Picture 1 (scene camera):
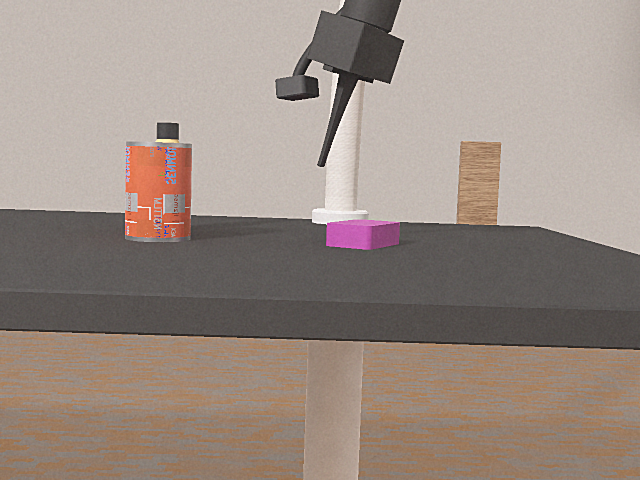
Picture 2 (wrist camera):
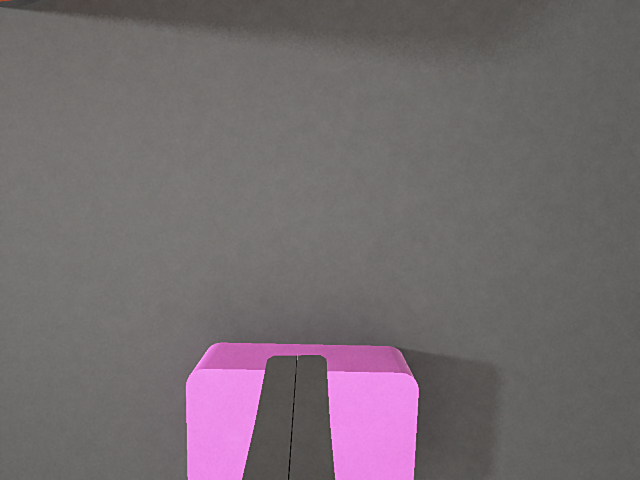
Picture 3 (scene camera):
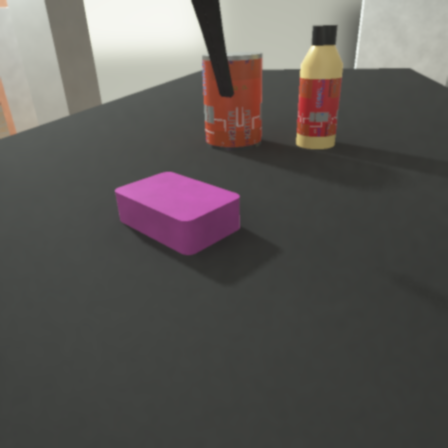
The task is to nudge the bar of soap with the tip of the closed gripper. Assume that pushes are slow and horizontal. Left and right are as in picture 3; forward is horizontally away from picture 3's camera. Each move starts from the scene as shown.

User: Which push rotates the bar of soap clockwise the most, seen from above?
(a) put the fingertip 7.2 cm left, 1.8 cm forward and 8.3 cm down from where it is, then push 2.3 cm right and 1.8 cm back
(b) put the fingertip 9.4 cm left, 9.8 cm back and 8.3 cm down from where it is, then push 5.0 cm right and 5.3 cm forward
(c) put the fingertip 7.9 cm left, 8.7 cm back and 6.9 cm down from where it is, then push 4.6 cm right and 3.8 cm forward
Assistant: (a)

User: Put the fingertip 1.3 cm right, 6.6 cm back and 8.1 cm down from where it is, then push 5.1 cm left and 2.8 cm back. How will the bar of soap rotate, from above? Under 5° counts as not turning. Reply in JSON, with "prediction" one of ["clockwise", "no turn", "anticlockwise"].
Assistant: {"prediction": "clockwise"}

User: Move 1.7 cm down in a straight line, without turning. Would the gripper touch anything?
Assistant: No.

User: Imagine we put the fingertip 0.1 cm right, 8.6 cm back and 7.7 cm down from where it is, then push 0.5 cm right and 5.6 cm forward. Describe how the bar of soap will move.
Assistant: It slides, and turns counterclockwise by about 25° (seen from above).

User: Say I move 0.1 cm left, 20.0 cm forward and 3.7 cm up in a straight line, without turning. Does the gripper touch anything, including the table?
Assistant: No.

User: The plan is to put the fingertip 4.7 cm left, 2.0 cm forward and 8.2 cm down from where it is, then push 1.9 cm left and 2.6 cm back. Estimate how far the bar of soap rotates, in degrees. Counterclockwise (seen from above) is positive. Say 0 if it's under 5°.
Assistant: 19

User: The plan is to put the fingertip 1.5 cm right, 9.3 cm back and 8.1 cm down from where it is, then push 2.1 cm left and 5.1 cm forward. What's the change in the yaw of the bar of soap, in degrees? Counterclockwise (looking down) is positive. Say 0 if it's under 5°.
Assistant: 17

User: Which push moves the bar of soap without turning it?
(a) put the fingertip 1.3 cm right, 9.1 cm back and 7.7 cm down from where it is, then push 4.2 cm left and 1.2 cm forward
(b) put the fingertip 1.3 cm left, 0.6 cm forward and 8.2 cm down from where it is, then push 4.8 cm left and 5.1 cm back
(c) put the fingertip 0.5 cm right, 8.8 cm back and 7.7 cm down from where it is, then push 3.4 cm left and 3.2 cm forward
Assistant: (c)

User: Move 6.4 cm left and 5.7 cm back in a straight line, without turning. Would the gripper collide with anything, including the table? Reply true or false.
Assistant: false

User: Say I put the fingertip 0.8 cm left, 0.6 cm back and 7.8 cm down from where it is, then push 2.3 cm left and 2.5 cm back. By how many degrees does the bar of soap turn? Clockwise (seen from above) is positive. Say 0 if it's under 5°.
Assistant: 0
